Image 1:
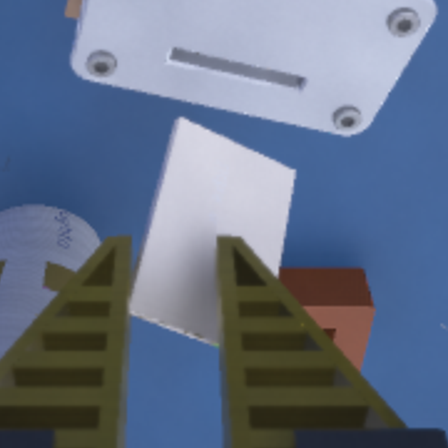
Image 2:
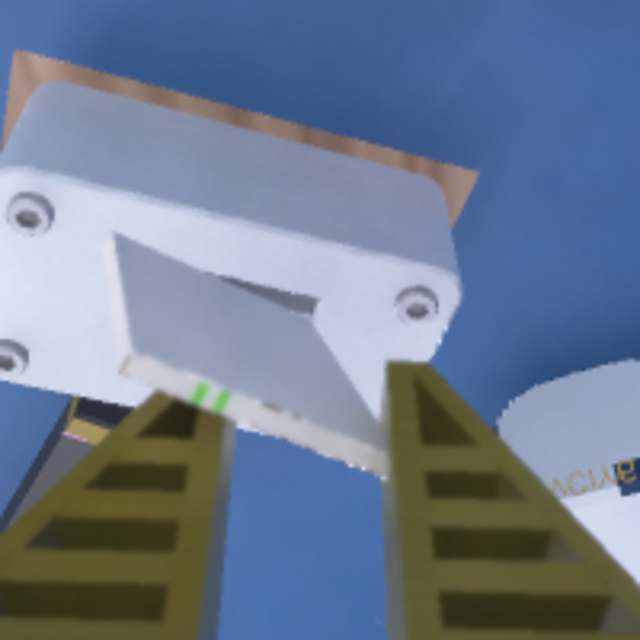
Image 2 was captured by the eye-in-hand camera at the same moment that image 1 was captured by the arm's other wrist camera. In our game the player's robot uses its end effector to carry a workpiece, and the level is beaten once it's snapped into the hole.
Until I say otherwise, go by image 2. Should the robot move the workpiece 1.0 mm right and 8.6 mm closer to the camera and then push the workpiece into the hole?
No. That move goes the wrong way. Tilt the workpiece's rear end 11° left and 22° farther from the camera, pivoting on its leading end. Turn it 15° counterclockwise, as seen from its rear end. Move the workpiece 1.0 mm right and 8.6 mm farther from the camera. Then slide it straight in.
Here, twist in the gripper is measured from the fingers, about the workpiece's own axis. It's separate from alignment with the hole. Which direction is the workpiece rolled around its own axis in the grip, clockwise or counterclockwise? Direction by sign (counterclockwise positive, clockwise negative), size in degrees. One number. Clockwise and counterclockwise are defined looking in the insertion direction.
-28
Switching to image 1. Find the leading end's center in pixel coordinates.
[236, 145]
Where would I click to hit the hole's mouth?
[237, 70]
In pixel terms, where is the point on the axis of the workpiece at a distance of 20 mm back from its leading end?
[211, 258]
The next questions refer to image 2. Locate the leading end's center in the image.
[210, 284]
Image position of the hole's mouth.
[218, 287]
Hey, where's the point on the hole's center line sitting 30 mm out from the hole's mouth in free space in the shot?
[193, 488]
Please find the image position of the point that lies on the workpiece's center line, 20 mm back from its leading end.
[241, 357]
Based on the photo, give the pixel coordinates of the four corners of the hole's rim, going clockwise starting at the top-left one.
[119, 254], [319, 301], [312, 318], [115, 273]
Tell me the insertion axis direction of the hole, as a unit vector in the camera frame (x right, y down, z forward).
[0.00, -0.59, 0.81]
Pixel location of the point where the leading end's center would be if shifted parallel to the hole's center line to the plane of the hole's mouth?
[217, 230]
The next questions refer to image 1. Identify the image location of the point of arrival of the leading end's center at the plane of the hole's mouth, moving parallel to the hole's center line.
[233, 105]
